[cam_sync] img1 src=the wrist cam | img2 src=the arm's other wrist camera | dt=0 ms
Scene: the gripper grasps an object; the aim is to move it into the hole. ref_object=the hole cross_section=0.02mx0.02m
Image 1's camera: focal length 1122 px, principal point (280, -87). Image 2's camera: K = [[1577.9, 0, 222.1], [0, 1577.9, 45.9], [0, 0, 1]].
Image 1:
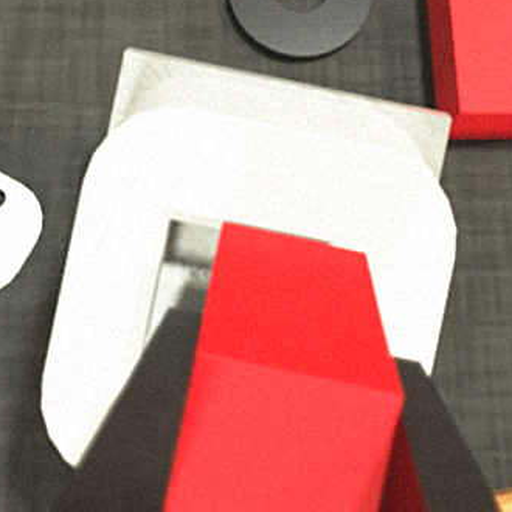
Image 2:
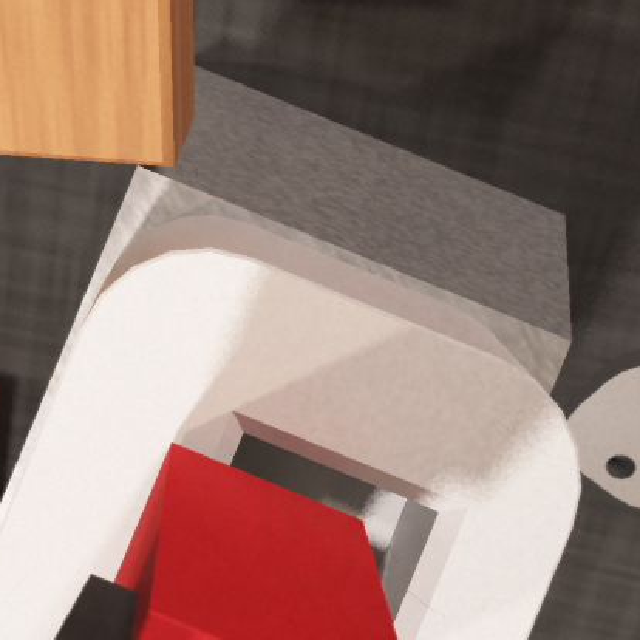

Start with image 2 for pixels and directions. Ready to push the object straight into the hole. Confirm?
Not yet. Move the object 7.0 mm to the right and 1.0 mm away from the viewer. Then push it straight in.
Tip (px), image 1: (278, 308)
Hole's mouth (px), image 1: (225, 311)
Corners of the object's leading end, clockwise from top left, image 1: (222, 221), (366, 251), (335, 395), (191, 364)
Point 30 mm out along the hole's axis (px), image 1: (211, 413)
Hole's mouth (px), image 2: (302, 576)
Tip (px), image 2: (227, 576)
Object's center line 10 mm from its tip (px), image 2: (228, 615)
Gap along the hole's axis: 1.1 mm
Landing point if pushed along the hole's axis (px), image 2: (227, 572)
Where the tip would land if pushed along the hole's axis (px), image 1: (278, 305)
